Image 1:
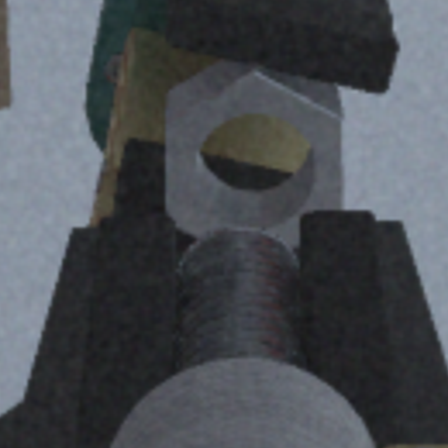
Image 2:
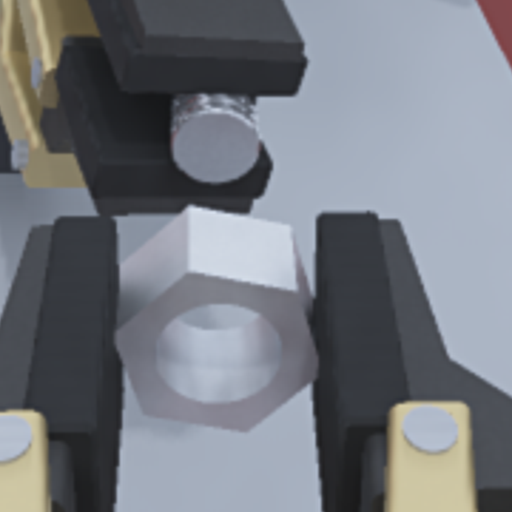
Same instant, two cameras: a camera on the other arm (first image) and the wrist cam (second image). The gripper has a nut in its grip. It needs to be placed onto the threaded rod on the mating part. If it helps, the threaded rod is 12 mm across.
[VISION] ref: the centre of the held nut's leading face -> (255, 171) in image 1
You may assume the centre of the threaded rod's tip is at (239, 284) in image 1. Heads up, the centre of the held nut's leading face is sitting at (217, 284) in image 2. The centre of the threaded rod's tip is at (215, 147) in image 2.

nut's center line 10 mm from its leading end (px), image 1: (253, 137)
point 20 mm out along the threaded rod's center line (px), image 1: (238, 194)
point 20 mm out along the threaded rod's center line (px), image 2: (217, 253)
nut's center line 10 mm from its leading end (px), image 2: (218, 353)
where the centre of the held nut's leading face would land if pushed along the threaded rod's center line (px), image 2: (214, 134)
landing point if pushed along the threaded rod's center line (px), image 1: (260, 290)
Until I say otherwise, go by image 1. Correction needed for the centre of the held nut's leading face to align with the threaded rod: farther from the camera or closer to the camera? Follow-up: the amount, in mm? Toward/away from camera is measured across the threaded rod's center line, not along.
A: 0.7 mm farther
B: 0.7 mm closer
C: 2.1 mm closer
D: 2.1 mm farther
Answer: B
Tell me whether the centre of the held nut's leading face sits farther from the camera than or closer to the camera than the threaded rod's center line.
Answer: farther
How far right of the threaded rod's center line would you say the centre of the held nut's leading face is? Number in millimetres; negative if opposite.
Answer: 1.9
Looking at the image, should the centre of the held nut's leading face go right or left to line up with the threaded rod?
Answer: left
